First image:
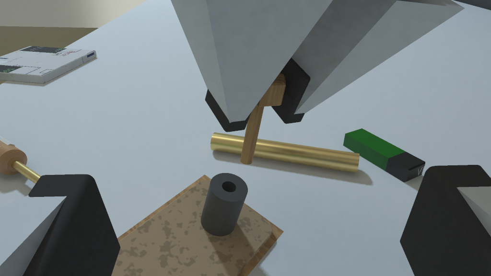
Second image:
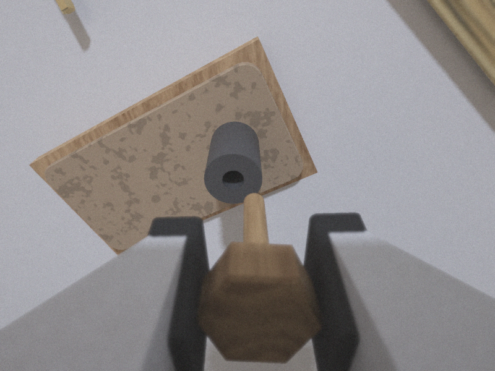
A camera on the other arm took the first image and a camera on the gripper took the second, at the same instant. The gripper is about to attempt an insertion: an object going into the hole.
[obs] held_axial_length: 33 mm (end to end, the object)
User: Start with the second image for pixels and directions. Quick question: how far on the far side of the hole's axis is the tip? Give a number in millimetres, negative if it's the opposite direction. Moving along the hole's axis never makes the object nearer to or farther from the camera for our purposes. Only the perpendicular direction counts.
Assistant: -1.1

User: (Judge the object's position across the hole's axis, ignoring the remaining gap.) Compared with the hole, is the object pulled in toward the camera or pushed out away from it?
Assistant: Pulled in

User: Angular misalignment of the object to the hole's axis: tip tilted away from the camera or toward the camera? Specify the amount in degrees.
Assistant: away, 9 degrees

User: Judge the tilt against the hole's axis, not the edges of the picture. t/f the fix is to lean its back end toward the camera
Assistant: false
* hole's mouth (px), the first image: (229, 186)
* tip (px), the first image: (246, 161)
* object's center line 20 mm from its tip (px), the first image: (256, 111)
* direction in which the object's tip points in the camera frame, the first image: [-0.16, 0.85, 0.50]
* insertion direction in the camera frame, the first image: [-0.24, 0.77, 0.60]
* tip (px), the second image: (254, 202)
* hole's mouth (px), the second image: (233, 180)
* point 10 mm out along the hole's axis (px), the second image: (232, 203)
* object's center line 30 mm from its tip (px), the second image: (259, 306)
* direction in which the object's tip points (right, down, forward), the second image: [0.01, -0.40, 0.92]
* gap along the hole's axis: 11.1 mm
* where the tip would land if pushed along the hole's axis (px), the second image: (252, 176)
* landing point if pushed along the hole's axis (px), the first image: (239, 182)

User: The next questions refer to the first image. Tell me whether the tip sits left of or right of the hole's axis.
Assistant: right

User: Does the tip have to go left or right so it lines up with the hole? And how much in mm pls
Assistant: left, 3.0 mm
